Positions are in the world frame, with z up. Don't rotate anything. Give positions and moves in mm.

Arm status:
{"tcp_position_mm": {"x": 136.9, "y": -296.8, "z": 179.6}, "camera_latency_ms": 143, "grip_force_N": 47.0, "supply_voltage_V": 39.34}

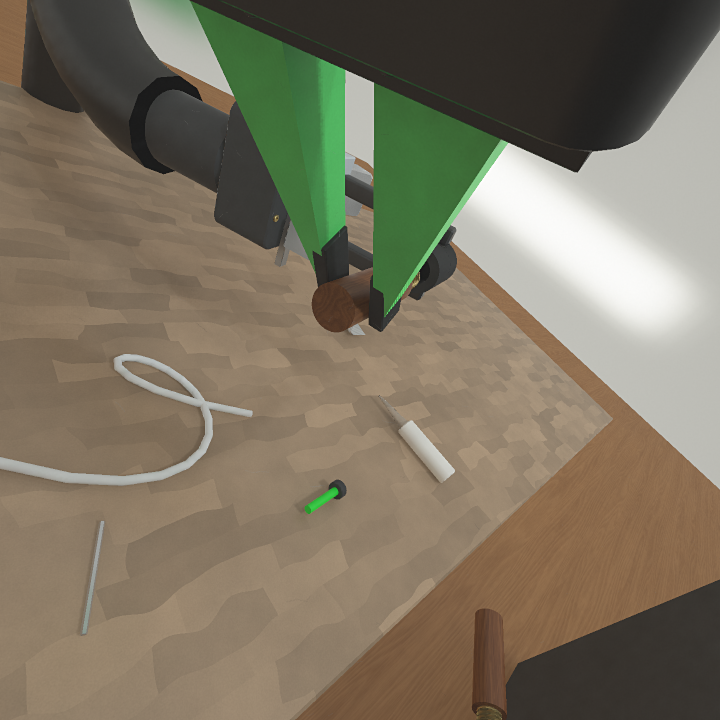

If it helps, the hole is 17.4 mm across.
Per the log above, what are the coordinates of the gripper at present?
{"x": 136.9, "y": -296.8, "z": 179.6}
